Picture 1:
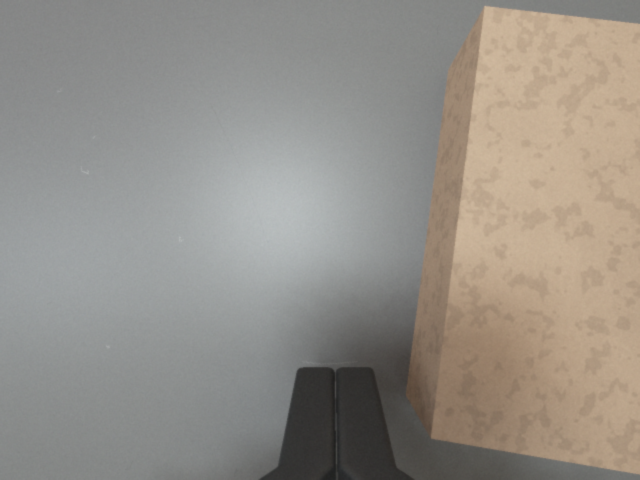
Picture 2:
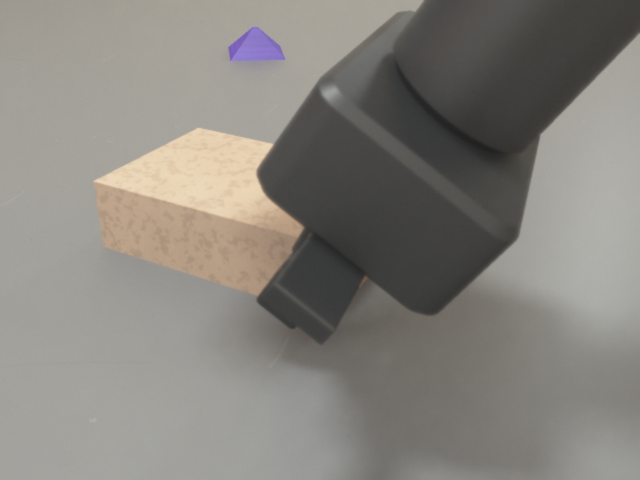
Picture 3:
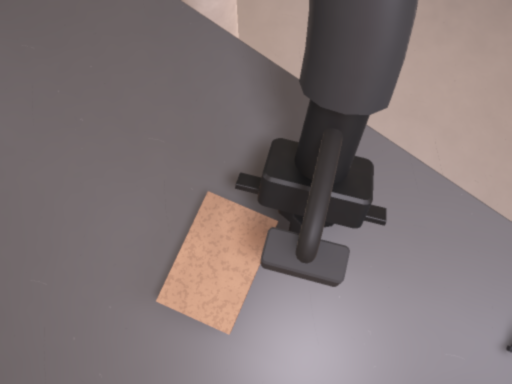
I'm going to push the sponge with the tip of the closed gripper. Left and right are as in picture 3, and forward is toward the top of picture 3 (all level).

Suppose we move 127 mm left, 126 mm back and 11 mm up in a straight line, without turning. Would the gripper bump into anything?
Yes.
